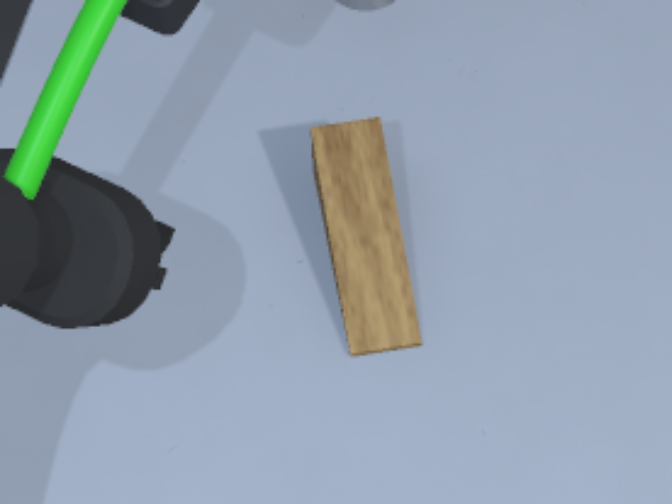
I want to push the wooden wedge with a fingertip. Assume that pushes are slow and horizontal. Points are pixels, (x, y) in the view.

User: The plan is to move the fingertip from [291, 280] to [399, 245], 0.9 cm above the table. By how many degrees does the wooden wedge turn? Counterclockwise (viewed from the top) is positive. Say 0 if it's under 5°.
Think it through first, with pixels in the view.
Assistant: In the view, it goes mostly right.
The center of mass is at [360, 216].
The push's line passes below the center of mass.
Pushing right, below the center of mass, turns it counterclockwise.
Answer: 39
